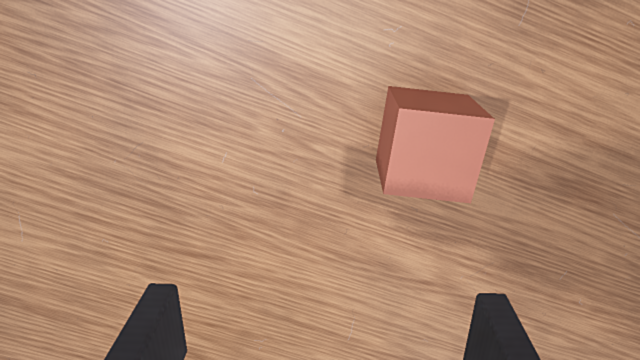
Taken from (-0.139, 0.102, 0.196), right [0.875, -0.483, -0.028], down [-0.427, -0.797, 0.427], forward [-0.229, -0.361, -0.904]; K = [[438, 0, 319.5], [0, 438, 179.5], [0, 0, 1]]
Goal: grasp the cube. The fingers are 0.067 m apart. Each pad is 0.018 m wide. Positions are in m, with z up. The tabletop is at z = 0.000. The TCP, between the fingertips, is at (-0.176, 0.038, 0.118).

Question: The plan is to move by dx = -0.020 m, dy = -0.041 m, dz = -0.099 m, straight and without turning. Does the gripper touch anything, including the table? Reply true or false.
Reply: false
